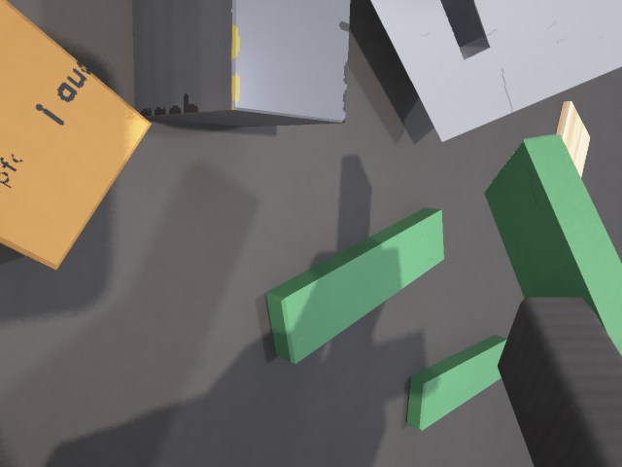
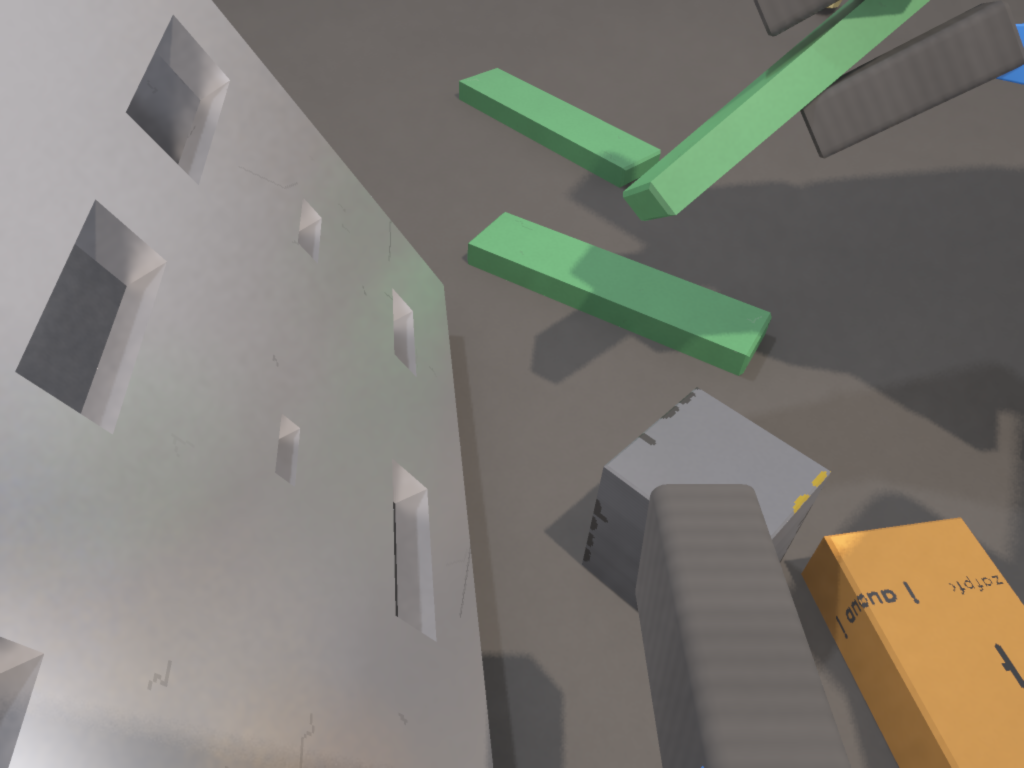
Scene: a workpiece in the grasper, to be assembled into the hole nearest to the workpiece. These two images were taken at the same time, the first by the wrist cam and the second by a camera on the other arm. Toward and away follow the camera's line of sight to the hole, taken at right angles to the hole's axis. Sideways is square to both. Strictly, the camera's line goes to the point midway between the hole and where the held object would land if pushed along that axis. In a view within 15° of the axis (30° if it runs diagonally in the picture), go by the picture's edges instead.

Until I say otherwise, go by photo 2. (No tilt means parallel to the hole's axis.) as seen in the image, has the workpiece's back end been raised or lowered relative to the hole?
it's been raised.
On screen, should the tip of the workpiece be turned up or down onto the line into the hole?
up
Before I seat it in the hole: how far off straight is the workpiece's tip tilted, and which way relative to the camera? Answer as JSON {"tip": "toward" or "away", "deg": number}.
{"tip": "toward", "deg": 16}
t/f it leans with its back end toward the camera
false
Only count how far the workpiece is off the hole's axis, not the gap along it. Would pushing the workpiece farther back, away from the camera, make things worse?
Yes
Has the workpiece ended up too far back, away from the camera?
Yes
